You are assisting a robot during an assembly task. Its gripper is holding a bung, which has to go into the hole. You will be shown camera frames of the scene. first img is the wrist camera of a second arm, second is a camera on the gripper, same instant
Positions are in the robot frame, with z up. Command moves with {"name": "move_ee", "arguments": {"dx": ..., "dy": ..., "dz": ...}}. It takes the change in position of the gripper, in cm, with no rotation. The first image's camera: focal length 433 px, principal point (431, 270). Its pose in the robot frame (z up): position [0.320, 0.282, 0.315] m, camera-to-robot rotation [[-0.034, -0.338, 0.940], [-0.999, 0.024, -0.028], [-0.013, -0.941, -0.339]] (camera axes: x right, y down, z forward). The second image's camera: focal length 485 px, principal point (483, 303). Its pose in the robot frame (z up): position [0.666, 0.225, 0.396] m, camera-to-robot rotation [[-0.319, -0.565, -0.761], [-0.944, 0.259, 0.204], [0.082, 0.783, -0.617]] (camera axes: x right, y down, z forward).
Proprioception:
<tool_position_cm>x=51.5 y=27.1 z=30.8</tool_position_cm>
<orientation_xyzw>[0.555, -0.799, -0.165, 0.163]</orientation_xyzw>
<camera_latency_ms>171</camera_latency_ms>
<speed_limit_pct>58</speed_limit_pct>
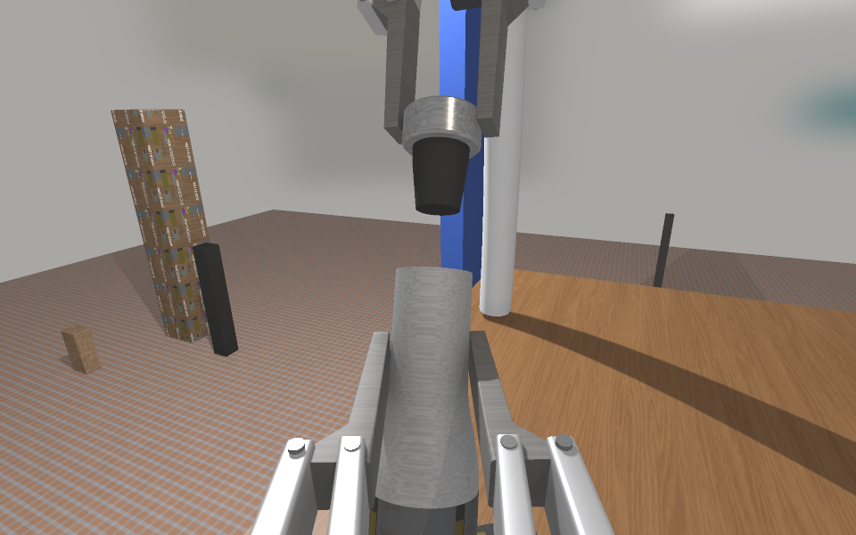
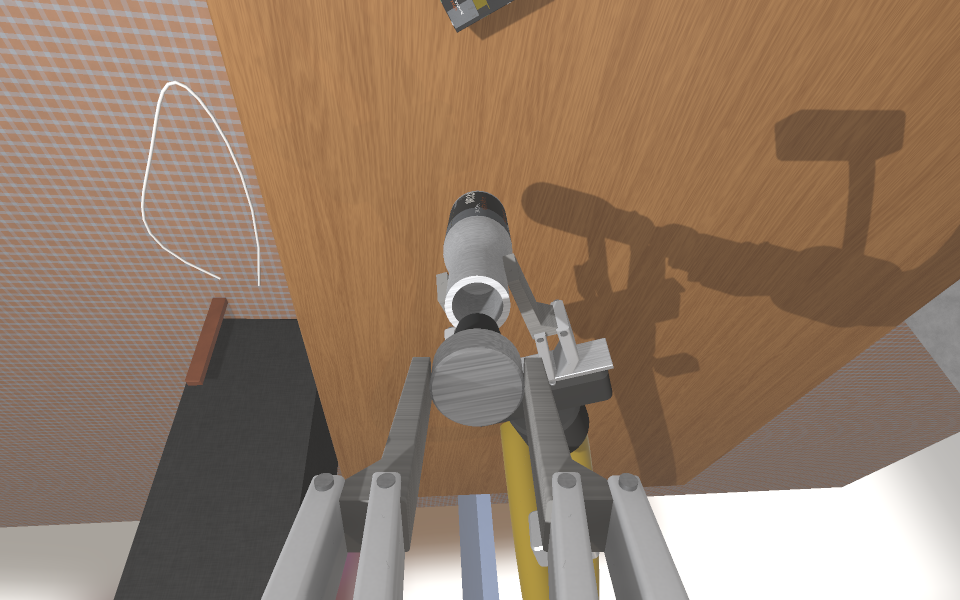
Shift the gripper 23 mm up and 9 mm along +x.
{"name": "move_ee", "arguments": {"dx": 0.9, "dy": 0.0, "dz": 2.3}}
